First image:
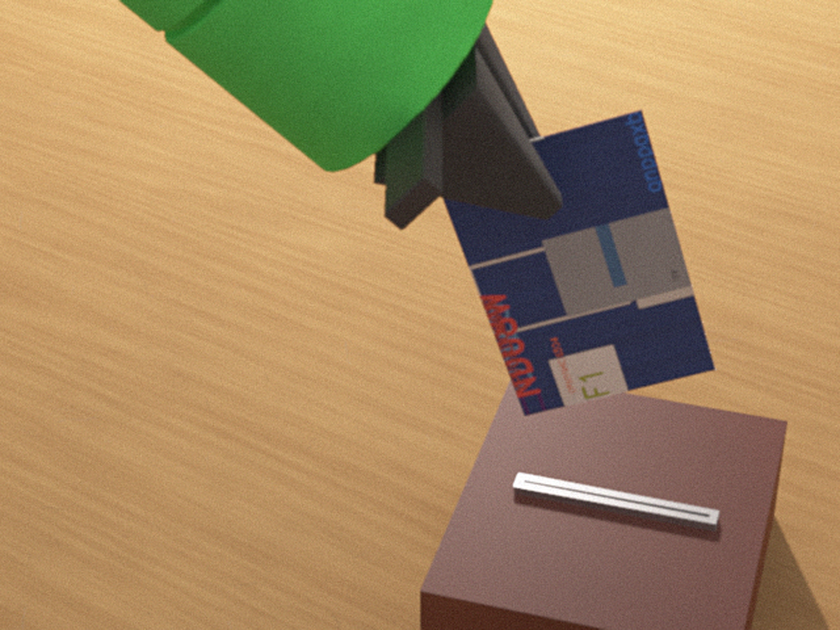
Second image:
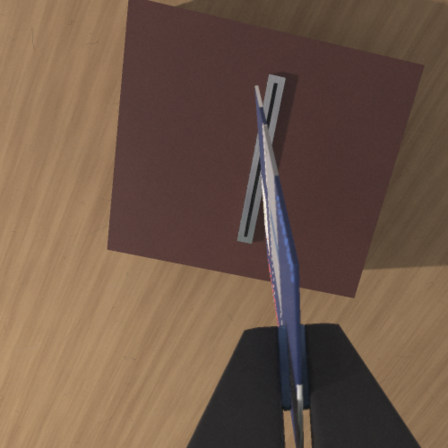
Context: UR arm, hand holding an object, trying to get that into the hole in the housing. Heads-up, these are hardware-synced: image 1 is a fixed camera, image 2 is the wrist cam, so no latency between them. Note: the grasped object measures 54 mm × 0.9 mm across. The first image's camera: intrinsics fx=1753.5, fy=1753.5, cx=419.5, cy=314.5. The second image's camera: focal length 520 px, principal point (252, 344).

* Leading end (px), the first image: (619, 392)
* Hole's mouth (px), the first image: (615, 498)
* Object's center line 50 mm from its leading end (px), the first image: (572, 252)
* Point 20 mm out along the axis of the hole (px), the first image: (619, 444)
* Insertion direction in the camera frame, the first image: [0.01, 0.82, 0.58]
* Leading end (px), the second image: (263, 182)
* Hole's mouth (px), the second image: (259, 164)
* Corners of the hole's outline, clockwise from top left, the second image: (273, 85), (277, 86), (247, 234), (244, 234)
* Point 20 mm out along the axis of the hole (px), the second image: (260, 170)
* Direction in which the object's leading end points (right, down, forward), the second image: [-0.06, -0.67, 0.74]
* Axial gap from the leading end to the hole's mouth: 38.9 mm
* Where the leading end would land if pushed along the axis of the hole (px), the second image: (262, 167)
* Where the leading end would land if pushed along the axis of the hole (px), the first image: (611, 500)
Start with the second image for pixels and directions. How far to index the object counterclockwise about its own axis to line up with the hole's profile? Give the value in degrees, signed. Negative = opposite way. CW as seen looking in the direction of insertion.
-16.6
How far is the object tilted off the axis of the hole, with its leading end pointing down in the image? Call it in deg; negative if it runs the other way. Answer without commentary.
-16.9
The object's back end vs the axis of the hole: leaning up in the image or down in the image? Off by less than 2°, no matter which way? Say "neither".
Down
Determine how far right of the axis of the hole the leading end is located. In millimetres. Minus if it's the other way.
0.8
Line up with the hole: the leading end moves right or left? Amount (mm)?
Left, 0.8 mm
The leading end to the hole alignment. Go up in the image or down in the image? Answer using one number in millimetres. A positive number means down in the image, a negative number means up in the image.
-1.0
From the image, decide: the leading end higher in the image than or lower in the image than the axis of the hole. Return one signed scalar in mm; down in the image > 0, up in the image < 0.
1.0
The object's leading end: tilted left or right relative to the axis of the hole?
Left
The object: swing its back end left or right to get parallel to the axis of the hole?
Left
